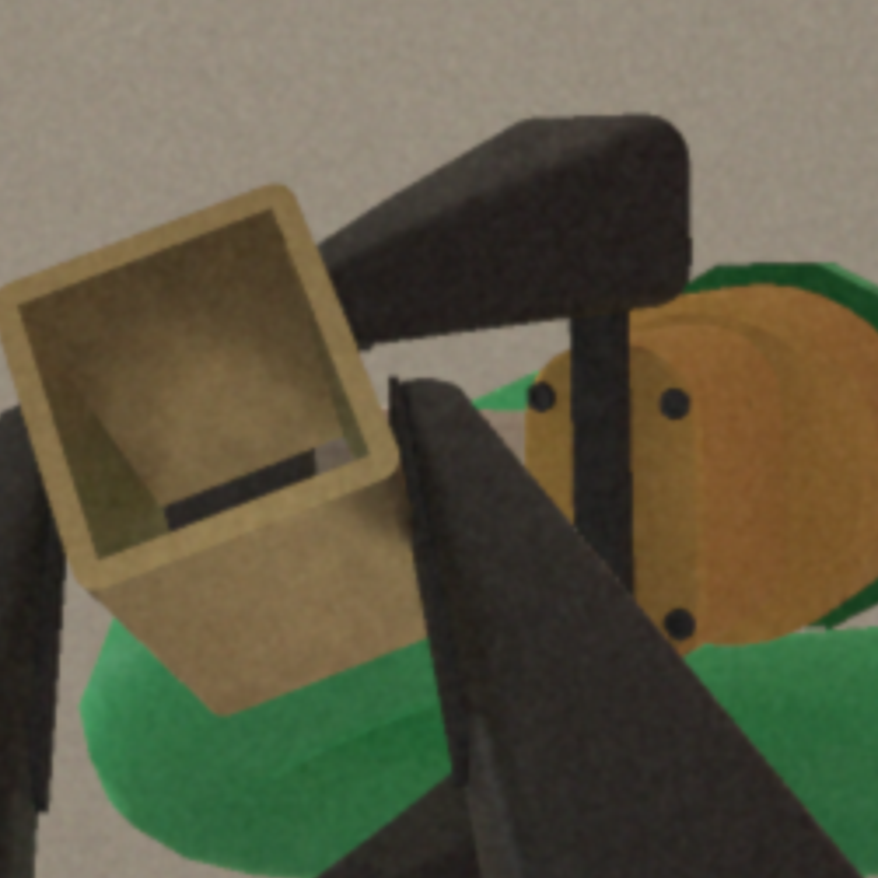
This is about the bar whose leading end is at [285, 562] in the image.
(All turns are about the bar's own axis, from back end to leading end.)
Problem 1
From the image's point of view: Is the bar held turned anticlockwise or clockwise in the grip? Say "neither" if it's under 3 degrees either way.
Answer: Anticlockwise

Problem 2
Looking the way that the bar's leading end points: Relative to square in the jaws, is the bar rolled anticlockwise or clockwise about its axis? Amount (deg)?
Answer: 16 degrees anticlockwise
